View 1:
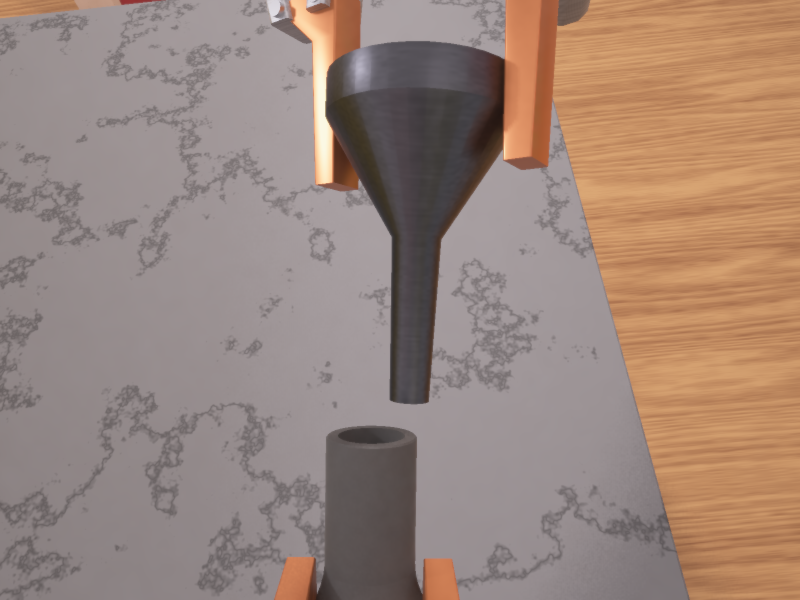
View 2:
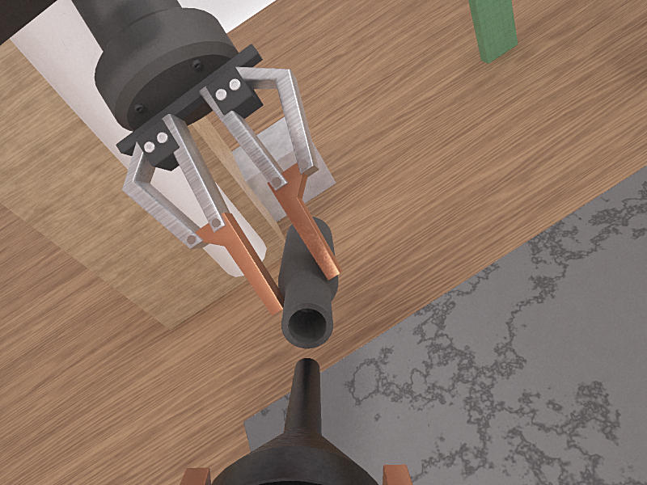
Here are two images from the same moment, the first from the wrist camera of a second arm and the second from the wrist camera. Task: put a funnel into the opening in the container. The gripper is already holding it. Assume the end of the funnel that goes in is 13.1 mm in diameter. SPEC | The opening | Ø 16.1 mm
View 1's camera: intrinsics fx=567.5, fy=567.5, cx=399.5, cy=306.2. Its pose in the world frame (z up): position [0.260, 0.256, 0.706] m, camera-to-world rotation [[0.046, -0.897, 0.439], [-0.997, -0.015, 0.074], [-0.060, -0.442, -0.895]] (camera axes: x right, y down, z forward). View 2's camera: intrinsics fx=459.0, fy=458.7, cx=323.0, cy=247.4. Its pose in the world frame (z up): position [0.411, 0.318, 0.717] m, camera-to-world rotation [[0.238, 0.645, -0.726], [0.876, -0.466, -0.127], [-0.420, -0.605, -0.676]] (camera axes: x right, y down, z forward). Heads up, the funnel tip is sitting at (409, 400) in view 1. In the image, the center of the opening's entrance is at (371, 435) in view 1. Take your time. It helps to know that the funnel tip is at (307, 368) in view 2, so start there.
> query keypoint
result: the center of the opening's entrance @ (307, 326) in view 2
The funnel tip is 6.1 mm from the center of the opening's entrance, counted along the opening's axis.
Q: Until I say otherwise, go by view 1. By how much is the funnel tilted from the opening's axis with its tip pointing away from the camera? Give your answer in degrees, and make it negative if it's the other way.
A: 1

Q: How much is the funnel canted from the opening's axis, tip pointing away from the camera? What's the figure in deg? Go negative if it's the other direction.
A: 1

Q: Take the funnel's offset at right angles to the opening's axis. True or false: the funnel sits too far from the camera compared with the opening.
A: True

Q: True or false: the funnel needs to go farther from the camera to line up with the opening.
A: False

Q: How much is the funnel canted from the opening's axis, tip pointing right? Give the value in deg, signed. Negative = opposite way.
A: -2

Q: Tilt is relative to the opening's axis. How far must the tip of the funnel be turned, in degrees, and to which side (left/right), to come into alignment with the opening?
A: 2 degrees, right

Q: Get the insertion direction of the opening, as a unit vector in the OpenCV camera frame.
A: [-0.01, 1.00, 0.01]

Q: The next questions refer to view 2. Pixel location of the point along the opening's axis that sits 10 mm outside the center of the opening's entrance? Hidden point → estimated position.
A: (307, 337)

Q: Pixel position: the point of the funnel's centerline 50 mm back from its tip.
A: (300, 458)

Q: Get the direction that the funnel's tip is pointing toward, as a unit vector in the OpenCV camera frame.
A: [0.01, -0.31, 0.95]

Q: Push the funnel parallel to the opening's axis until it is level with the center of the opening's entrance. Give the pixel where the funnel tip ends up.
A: (307, 361)

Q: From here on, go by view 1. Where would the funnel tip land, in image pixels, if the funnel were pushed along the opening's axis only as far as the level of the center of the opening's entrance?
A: (408, 423)
